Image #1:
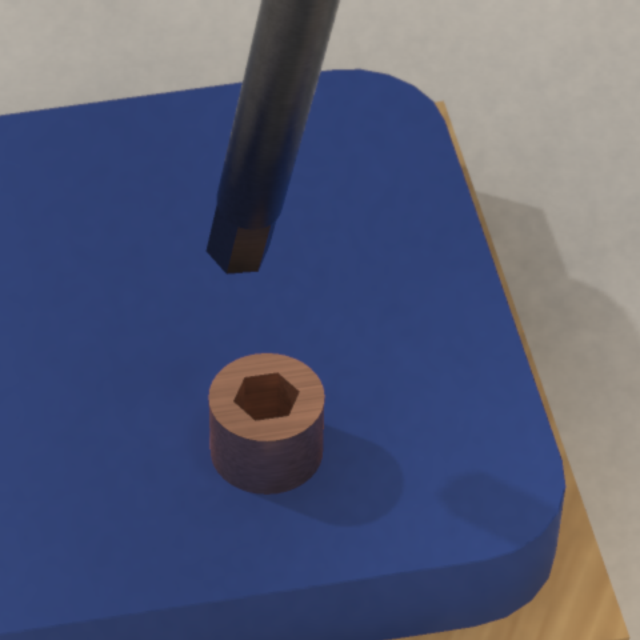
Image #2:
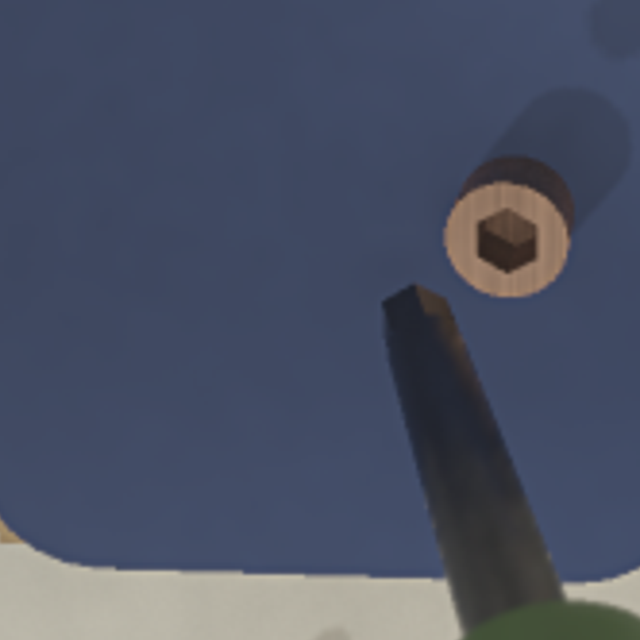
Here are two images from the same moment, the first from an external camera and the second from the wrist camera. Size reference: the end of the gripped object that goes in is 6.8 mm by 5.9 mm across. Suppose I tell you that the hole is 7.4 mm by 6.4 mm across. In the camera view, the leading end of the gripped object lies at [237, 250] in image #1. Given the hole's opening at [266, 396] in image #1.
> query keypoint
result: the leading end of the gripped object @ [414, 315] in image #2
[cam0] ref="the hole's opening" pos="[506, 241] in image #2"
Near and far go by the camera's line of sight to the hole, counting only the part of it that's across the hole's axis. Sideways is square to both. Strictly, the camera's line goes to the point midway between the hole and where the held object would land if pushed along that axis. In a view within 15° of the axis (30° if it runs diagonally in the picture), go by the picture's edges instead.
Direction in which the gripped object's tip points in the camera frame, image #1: [-0.10, 0.42, 0.90]
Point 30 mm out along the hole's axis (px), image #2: [468, 363]
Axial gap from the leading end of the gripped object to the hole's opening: 16.1 mm
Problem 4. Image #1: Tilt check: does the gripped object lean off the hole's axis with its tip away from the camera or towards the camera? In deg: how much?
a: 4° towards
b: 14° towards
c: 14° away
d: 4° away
c
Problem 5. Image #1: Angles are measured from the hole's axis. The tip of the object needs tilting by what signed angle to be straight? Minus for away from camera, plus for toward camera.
+14°
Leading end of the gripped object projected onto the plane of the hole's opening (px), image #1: [238, 352]
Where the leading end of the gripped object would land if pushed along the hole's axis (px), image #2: [439, 254]
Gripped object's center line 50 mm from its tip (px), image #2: [488, 538]
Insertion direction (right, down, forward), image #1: [0.04, 0.63, 0.78]
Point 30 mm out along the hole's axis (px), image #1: [265, 198]
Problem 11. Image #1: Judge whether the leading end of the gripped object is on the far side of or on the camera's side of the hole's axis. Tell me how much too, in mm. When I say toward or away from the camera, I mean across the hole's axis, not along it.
Far side, 6.5 mm
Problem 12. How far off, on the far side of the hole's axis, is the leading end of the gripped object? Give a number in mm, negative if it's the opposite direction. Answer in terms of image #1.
6.5
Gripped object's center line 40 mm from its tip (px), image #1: [293, 26]
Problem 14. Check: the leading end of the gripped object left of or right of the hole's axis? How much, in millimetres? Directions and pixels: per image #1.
Left, 3.0 mm
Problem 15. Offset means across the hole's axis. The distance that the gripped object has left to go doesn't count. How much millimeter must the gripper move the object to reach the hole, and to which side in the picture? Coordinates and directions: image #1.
3.0 mm to the right
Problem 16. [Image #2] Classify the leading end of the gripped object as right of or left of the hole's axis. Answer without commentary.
Left
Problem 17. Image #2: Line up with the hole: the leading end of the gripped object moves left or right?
Right
